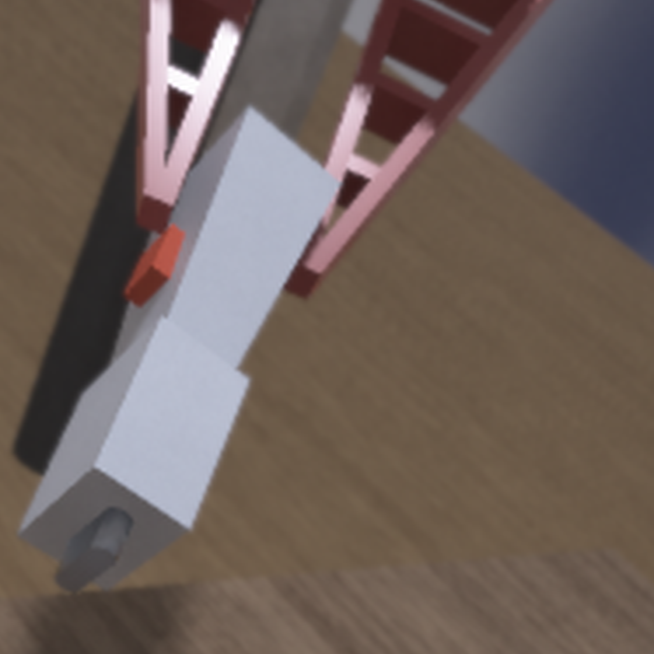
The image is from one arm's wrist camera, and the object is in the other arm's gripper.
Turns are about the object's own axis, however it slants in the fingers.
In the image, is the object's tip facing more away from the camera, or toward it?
toward
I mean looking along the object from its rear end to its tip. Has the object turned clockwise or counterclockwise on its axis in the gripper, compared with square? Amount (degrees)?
counterclockwise, 17°
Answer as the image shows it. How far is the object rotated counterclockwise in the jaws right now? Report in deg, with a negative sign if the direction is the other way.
-17
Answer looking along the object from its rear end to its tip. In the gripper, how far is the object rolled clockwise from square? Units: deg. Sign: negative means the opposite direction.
-17
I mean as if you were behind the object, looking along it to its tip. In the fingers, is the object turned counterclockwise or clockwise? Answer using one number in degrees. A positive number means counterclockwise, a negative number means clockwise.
17
